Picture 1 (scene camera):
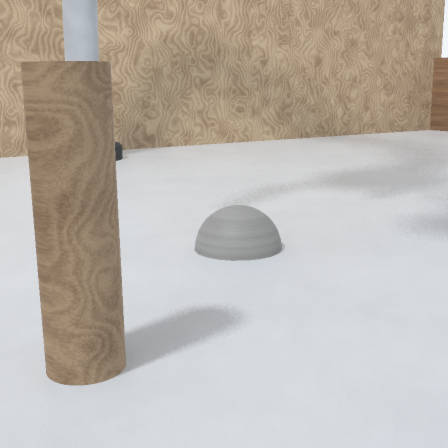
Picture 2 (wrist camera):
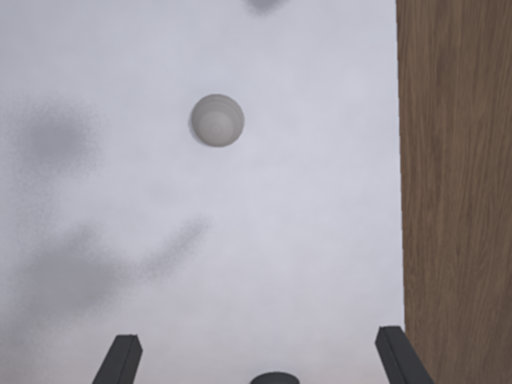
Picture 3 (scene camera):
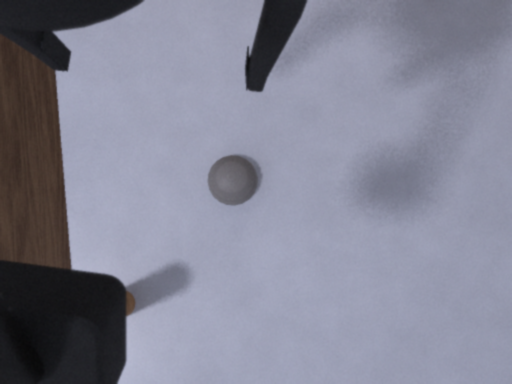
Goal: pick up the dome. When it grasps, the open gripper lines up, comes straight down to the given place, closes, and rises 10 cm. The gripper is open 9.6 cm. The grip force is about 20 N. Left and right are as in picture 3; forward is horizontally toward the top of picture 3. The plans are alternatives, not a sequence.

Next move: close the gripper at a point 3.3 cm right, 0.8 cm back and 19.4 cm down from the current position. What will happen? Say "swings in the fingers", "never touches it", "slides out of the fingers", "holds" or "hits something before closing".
slides out of the fingers

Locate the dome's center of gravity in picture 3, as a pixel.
(232, 178)

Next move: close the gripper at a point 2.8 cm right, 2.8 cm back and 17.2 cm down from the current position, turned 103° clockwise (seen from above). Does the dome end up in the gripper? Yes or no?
No

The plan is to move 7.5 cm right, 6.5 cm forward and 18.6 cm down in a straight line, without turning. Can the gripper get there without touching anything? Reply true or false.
true
